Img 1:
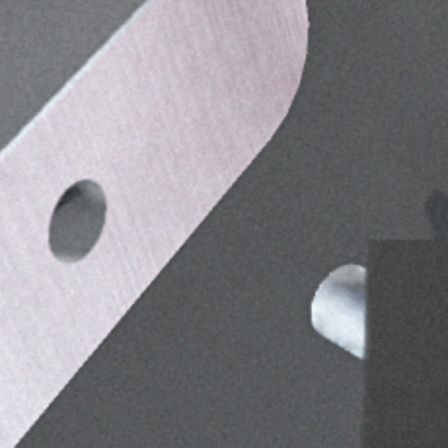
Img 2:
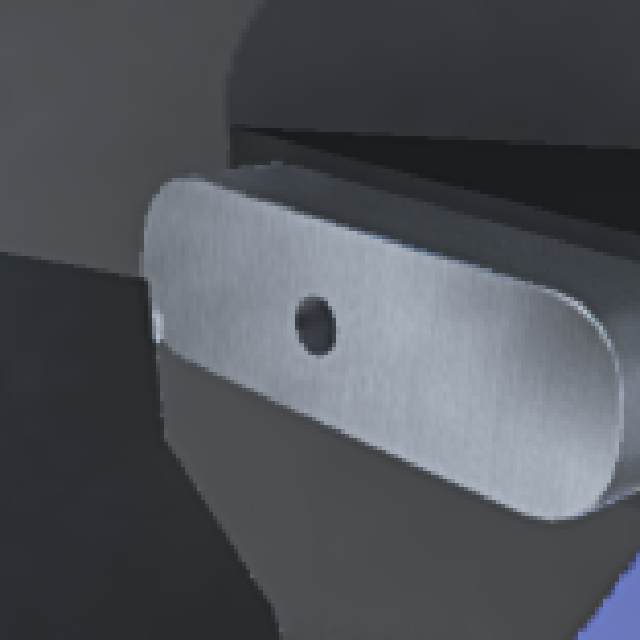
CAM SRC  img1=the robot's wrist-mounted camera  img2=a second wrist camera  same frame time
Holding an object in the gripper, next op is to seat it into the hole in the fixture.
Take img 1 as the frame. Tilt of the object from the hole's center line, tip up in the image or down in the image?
up
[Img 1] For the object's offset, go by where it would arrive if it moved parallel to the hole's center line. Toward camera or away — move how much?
4.8 mm toward the camera.
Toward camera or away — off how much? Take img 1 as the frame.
4.8 mm away from the camera.
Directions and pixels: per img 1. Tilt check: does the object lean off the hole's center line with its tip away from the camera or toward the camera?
away
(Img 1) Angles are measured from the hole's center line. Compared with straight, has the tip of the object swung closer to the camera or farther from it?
farther
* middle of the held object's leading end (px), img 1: [338, 298]
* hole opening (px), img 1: [78, 221]
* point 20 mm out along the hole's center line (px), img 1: [276, 289]
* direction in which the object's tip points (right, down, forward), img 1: [-0.68, -0.33, 0.65]
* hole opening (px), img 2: [316, 326]
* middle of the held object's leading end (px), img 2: [143, 319]
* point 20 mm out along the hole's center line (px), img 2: [180, 355]
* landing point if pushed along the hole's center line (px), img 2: [299, 289]
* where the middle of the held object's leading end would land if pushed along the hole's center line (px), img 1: [113, 223]
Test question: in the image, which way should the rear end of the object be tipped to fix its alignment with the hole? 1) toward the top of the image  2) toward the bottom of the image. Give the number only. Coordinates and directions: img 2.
1
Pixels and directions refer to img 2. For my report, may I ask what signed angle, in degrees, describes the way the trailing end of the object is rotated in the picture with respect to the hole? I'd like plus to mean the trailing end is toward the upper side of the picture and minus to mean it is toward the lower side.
-10°
